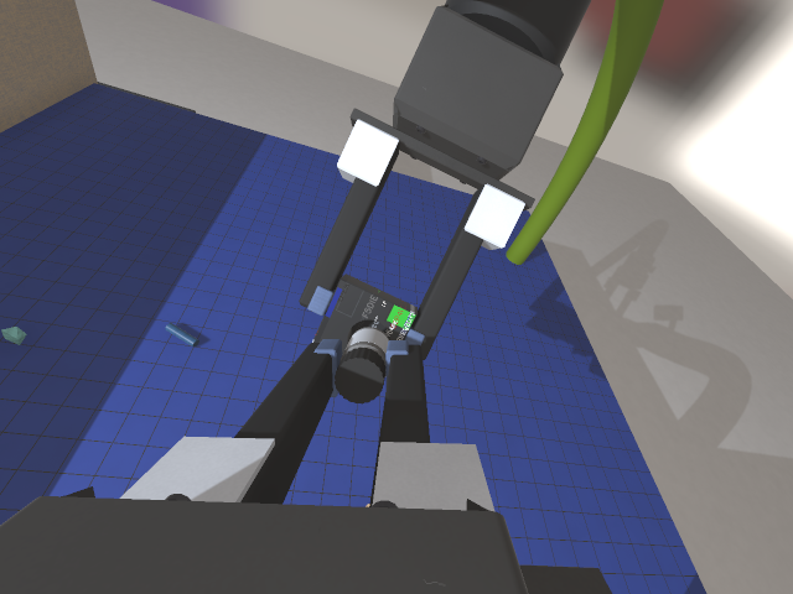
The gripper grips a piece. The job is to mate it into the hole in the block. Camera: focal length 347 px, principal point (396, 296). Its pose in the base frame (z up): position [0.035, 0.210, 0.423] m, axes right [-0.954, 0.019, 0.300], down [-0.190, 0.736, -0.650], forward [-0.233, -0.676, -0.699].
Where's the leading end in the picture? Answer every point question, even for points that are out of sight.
(370, 345)

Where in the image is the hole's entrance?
(368, 340)

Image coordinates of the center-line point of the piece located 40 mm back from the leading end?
(359, 379)

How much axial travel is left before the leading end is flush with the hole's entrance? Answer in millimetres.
5.7 mm

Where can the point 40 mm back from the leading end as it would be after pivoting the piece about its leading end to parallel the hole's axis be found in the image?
(359, 379)

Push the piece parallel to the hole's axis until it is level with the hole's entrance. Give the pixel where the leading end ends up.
(371, 341)

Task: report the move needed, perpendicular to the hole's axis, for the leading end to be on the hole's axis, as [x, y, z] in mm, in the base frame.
[1.5, -0.4, 0.1]

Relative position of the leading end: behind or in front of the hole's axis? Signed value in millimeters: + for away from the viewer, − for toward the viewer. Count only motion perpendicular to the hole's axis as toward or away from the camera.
+0.2

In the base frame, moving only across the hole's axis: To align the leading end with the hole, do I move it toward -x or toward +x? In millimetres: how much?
+x, 1.5 mm

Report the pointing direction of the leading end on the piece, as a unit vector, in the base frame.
[-0.22, -0.82, -0.53]

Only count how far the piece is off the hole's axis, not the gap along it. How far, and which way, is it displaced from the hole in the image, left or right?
1.5 mm right

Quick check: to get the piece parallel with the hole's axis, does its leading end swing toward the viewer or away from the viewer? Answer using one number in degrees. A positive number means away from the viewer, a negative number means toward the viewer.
0.0

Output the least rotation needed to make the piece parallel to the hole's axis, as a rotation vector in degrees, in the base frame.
[0, 0, 0]
